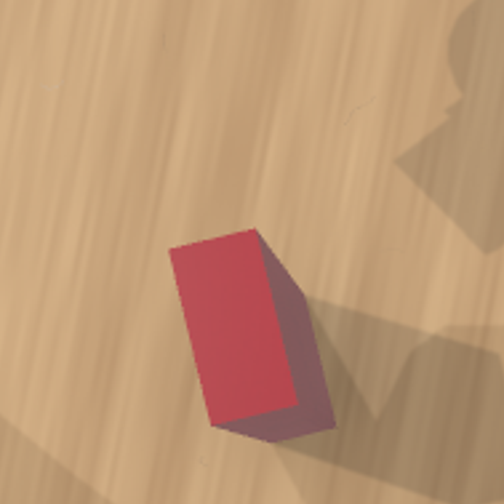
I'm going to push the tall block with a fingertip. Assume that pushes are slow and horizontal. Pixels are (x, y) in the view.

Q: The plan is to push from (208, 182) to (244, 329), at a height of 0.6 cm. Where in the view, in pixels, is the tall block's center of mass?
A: (264, 351)

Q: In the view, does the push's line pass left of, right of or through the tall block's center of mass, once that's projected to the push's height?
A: Left of it

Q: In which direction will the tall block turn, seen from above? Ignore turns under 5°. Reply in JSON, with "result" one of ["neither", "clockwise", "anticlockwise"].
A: {"result": "anticlockwise"}
